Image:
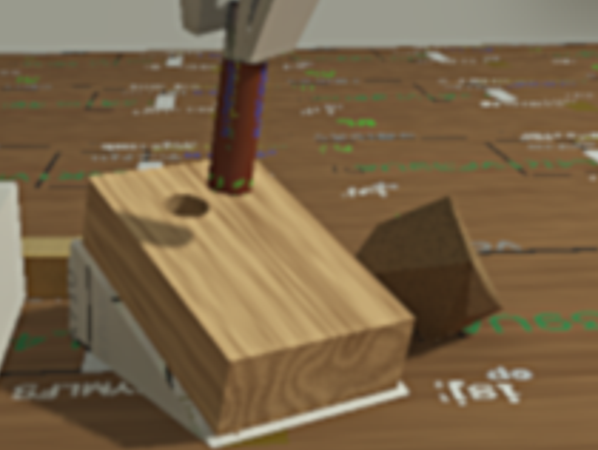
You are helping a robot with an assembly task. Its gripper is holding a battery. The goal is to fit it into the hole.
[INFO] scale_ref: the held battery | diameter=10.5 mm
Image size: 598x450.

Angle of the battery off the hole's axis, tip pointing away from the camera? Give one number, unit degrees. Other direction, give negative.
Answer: -13
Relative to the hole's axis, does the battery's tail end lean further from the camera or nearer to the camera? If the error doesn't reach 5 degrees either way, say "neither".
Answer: Further
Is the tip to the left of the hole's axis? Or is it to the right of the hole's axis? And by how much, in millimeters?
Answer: 9.2 mm right
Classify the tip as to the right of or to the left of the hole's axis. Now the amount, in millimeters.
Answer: 9.2 mm right
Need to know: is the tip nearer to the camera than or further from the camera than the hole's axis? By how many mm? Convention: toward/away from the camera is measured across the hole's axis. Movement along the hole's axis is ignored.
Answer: 13.6 mm nearer
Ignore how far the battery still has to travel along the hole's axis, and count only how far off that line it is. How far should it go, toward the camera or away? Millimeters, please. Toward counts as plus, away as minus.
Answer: -13.6 mm
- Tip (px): [228, 189]
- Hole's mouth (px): [186, 205]
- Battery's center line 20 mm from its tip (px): [239, 104]
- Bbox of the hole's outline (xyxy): [162, 193, 209, 218]
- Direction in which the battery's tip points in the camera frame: [-0.13, 0.98, 0.15]
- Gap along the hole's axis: 13.7 mm
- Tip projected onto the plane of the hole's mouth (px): [220, 240]
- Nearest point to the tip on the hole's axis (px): [194, 156]
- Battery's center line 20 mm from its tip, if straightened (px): [241, 111]
